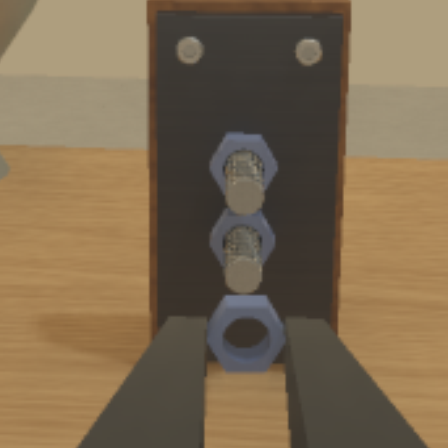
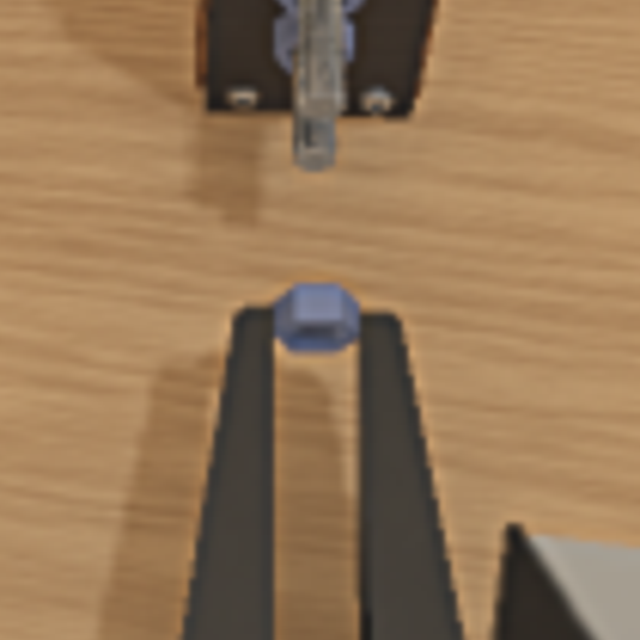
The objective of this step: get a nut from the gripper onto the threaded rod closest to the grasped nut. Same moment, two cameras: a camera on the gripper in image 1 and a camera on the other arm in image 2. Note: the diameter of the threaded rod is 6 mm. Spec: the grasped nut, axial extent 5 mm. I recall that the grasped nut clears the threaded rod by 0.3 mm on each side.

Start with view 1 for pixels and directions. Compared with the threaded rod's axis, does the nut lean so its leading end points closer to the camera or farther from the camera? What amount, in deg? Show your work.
Leading end at [244, 326]
10 mm back along its center line: [248, 353]
If it were straight, that would be at [245, 353]
The difference has a component of 0.7 px farther from the camera
At about 6.98 px/mm, that's 0.7 / 6.98 = 0.1 mm
Its back end leans asin(0.1 / 10) = 1° that way, so its leading end points closer to the camera
Answer: closer, 1°
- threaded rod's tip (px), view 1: [243, 276]
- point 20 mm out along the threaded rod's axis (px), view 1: [244, 323]
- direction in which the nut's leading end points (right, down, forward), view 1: [-0.03, -0.36, 0.93]
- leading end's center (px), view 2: [315, 300]
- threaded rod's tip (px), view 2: [314, 161]
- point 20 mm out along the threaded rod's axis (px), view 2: [315, 296]
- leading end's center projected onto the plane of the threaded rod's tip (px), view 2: [314, 162]
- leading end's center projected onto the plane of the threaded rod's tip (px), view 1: [243, 278]
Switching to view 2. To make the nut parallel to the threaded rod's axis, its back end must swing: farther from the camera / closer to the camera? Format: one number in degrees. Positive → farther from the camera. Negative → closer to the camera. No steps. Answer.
-1
